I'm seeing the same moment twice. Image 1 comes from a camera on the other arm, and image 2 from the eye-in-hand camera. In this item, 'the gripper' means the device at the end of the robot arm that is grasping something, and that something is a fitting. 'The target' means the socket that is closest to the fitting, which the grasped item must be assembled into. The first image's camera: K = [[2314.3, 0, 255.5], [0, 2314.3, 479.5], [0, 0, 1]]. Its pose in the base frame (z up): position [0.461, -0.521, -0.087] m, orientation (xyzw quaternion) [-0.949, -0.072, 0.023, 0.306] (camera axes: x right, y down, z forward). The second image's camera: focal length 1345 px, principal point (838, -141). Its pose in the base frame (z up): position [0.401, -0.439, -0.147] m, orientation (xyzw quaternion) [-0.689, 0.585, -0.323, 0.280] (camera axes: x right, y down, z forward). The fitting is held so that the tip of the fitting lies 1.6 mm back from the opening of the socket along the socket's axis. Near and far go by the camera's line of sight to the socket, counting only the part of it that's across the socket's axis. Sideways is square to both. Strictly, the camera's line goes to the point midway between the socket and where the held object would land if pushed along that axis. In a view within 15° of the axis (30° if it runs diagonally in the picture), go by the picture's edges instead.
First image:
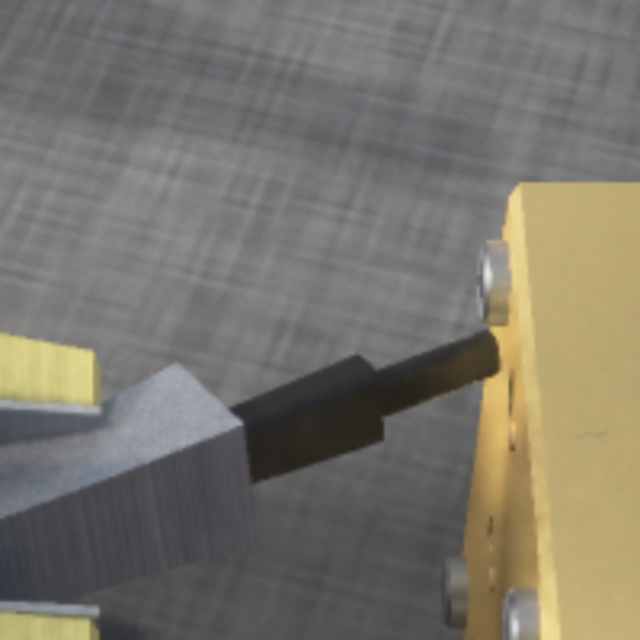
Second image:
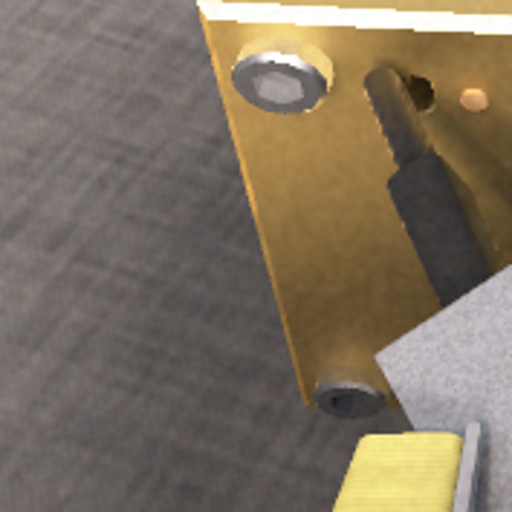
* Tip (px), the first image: (492, 352)
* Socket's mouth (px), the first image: (511, 393)
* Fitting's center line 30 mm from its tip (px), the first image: (137, 484)
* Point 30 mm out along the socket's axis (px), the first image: (119, 392)
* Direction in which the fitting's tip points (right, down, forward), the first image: [0.88, -0.34, 0.34]
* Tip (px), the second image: (383, 84)
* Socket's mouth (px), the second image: (415, 95)
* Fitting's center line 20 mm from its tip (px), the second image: (476, 295)
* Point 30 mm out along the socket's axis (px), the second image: (309, 504)
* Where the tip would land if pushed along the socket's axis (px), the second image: (388, 67)
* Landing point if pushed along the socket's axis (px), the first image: (513, 352)
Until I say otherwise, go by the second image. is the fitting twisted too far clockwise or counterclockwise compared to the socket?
counterclockwise
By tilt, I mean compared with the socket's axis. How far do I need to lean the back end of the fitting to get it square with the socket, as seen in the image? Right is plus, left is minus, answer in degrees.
-26°
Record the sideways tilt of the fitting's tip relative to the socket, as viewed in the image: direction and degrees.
Left, 26°
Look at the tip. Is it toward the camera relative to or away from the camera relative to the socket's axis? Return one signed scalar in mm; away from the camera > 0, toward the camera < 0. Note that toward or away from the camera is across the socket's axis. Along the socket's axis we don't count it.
-2
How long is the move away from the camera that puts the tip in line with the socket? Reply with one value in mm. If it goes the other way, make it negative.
2
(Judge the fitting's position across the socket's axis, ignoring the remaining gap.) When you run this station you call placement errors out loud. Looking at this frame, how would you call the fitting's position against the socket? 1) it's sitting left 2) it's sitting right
1
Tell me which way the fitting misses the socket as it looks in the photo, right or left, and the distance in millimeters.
Left, 2 millimeters
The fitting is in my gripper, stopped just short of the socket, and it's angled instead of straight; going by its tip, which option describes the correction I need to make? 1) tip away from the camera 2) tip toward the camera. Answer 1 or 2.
2
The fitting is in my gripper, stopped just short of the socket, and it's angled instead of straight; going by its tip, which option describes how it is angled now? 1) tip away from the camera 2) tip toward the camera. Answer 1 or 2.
1
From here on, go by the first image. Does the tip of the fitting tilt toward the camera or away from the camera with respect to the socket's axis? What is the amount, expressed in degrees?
Away, 22°
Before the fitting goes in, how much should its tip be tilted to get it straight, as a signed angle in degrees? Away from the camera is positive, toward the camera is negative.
-22°
